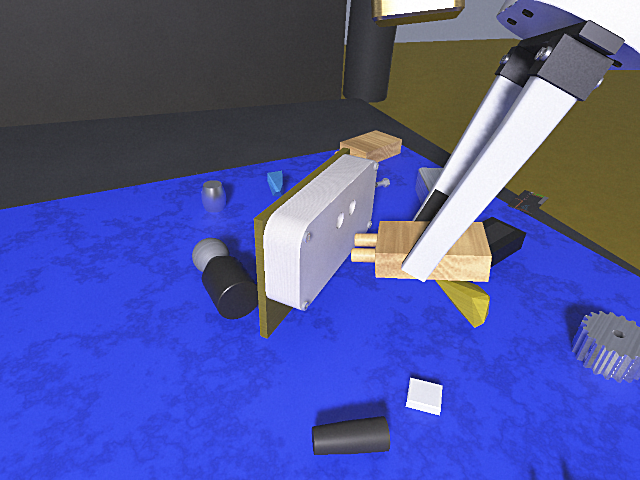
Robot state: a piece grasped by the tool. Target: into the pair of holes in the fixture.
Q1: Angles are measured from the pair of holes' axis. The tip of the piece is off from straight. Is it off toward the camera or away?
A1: toward

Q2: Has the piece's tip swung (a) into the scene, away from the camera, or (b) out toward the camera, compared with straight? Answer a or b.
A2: b

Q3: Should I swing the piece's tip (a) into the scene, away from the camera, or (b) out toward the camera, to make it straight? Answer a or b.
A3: a

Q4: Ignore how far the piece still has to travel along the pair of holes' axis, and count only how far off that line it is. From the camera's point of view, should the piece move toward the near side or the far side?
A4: Toward the near side.

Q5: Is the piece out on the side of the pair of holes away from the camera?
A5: Yes

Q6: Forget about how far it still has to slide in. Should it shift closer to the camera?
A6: Yes

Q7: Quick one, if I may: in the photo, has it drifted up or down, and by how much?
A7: Down, 18 mm

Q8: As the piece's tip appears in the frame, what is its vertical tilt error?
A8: Tip tilted down

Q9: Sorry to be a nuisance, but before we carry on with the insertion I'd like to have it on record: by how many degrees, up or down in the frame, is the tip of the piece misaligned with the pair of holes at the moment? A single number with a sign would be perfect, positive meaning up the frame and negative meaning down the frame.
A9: -15°
